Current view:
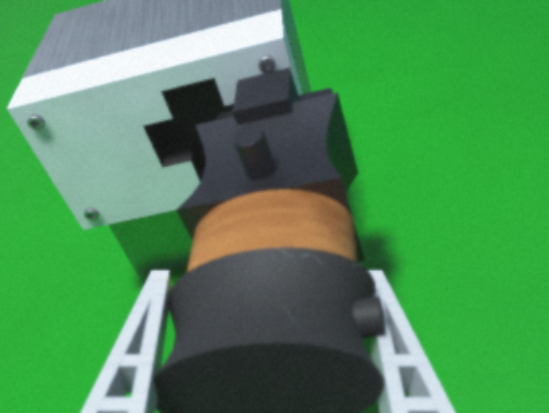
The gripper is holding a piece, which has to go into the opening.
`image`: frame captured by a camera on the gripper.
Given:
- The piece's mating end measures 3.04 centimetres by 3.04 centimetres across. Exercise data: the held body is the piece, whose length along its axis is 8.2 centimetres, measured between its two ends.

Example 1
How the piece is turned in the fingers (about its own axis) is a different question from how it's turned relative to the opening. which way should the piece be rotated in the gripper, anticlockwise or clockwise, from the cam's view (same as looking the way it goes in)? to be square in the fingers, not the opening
clockwise
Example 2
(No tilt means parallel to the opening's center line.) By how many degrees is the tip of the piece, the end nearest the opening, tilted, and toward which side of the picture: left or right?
4° to the right
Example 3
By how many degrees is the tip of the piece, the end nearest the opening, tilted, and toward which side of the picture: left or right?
4° to the right
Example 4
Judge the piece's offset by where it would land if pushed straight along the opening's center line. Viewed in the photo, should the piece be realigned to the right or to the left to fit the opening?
Left
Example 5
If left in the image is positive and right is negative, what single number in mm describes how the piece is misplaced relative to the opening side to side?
-19 mm
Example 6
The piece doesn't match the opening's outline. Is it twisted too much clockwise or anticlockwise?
anticlockwise
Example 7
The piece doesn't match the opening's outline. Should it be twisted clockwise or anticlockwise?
clockwise
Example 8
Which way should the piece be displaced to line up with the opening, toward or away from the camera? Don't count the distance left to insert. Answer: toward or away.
away
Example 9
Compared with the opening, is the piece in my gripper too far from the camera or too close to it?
It's too close to the camera.
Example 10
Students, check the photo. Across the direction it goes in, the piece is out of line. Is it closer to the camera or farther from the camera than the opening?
Closer
